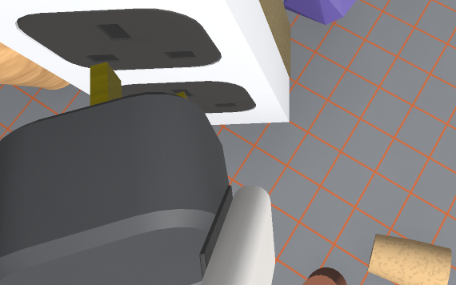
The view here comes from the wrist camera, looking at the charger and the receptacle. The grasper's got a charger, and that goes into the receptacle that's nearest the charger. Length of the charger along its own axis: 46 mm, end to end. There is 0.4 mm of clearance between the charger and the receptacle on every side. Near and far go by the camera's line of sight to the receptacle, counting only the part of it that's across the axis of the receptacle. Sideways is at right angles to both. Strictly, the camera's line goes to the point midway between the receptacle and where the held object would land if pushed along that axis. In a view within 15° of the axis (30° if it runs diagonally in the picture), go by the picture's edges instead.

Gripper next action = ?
Tilt the charger's tail end 7° left and 20° away from the camera, pivoting on its tip. Move the charger 1 mm right and 2 mm away from the camera. Then guide it straight in.
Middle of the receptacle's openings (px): [127, 44]
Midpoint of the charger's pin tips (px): [118, 89]
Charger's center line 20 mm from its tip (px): [121, 159]
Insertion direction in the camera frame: [-0.03, -0.94, 0.35]
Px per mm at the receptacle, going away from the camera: 1.4
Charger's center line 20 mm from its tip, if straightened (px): [108, 169]
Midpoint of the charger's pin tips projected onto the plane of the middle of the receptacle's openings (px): [124, 41]
